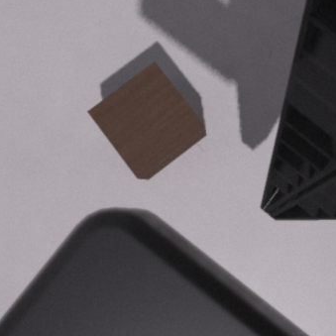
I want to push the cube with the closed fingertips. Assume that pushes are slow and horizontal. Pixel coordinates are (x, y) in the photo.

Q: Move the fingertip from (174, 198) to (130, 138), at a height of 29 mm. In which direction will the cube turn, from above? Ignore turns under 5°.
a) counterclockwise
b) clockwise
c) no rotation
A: b
